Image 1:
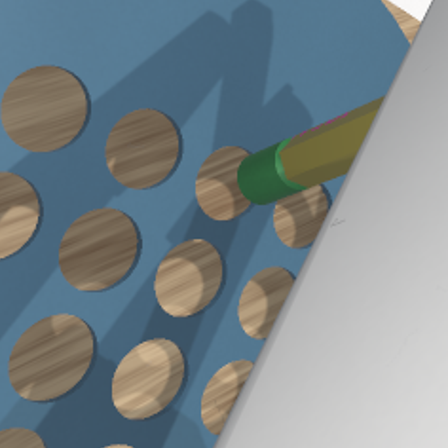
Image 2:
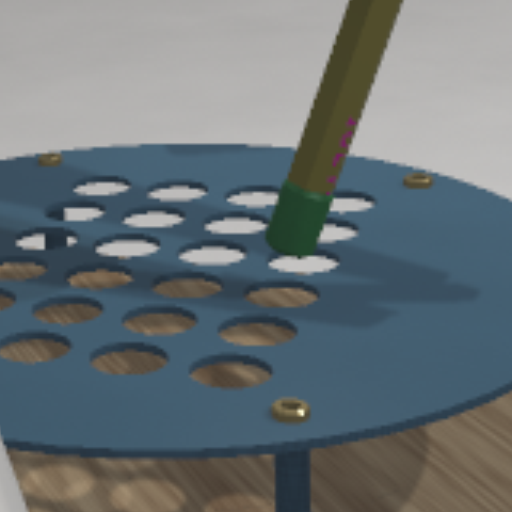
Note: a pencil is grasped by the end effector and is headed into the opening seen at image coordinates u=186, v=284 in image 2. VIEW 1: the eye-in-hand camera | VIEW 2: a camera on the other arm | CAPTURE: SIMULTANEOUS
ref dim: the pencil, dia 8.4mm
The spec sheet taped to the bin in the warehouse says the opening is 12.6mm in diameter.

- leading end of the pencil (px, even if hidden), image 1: (256, 180)
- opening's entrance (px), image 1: (192, 278)
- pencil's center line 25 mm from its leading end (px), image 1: (353, 140)
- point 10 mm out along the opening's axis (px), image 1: (225, 288)
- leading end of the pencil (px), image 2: (287, 249)
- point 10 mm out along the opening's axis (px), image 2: (184, 231)
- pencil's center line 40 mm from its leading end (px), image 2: (365, 30)
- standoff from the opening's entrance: 7.9 mm
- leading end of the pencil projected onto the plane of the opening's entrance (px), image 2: (288, 292)
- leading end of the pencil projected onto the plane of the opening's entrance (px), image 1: (229, 176)
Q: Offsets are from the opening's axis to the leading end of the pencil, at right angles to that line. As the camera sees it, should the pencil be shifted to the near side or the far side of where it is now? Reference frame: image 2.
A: the far side
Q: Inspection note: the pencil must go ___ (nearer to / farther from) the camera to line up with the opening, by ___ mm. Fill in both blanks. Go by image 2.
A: Farther from, 4.0 mm
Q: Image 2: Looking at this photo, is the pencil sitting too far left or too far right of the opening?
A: It's sitting too far right.
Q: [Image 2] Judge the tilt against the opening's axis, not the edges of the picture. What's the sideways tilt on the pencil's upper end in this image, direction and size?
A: Right, 19°
